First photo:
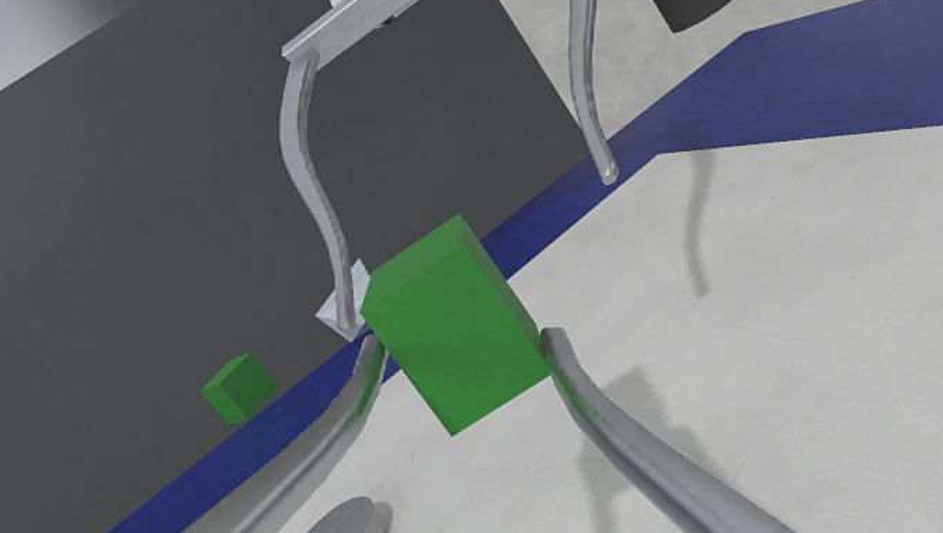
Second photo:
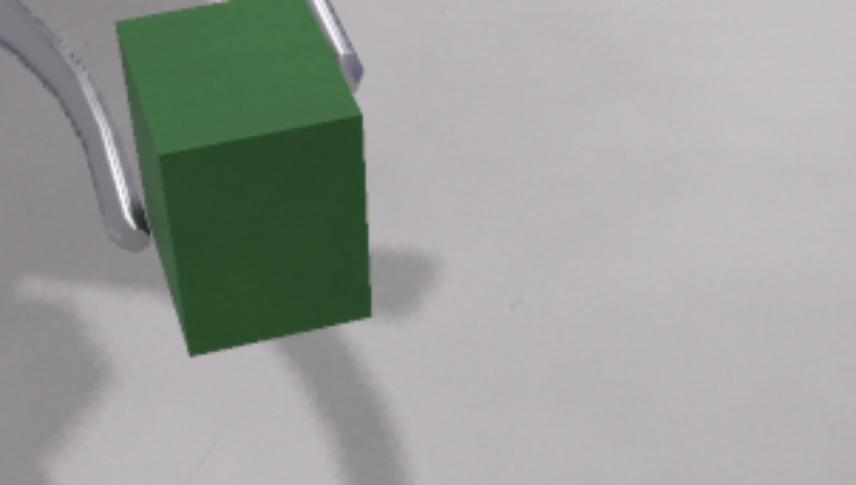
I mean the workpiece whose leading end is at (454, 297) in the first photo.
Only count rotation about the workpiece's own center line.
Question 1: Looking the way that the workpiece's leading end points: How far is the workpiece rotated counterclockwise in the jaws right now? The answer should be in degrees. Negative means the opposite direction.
32

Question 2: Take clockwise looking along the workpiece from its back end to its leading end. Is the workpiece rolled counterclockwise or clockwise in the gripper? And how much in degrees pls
counterclockwise, 32°

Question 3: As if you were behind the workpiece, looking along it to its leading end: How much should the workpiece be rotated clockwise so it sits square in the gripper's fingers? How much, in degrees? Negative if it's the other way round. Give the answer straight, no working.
32

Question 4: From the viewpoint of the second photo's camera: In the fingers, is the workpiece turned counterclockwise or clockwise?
clockwise
